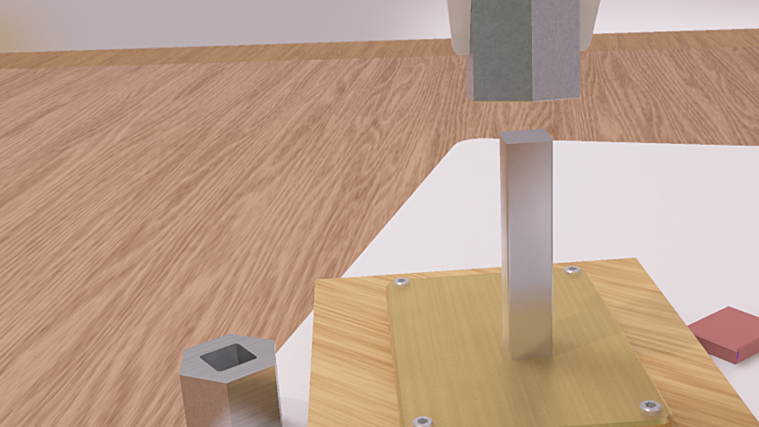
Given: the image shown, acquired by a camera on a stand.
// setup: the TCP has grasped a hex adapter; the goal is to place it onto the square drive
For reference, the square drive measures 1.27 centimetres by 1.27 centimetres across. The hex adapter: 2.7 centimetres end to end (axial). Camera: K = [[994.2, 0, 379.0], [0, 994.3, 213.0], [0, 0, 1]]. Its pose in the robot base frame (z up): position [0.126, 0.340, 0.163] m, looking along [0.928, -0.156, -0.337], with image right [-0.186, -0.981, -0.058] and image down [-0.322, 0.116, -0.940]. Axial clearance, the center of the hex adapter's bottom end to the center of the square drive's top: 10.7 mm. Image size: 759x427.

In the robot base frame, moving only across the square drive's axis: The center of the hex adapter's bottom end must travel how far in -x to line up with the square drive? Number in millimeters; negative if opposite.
-1.0
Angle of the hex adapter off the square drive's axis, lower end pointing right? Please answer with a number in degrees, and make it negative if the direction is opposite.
0
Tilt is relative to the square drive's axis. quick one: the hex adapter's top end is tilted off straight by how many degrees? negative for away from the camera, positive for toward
-10°
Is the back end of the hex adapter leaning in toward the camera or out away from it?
away
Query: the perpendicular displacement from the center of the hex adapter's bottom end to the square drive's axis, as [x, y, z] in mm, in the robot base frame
[1.0, -1.4, 0.0]
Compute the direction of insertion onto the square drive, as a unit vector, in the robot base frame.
[0.00, 0.00, -1.00]
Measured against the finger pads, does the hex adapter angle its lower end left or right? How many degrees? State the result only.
0°
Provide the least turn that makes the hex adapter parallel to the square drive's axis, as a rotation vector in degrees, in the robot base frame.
[-3, -10, 0]
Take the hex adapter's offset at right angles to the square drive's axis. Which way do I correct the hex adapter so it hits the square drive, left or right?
right
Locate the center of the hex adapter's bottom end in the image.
(521,98)
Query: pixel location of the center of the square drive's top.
(525,136)
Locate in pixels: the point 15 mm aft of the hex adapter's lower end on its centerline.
(520,41)
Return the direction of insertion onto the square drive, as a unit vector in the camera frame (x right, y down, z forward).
[0.06, 0.94, 0.34]
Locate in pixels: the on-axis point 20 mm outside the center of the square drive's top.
(524,62)
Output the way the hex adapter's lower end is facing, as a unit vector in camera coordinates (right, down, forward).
[0.04, 0.98, 0.17]
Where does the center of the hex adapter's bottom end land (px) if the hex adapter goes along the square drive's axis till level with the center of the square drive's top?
(522,137)
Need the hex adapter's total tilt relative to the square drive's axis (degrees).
10°
